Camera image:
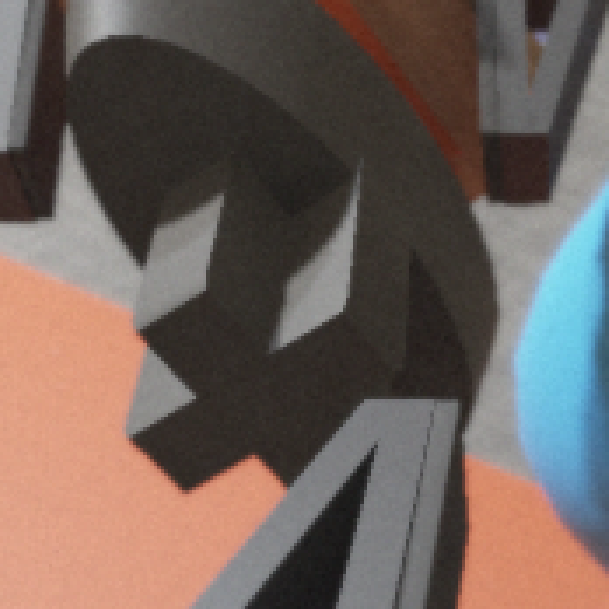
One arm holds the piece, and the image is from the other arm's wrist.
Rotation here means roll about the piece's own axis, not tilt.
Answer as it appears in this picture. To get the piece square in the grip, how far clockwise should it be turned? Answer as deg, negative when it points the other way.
31
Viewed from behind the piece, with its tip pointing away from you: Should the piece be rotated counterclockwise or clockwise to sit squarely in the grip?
Counterclockwise
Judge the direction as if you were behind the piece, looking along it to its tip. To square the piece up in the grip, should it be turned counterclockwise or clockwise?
Counterclockwise
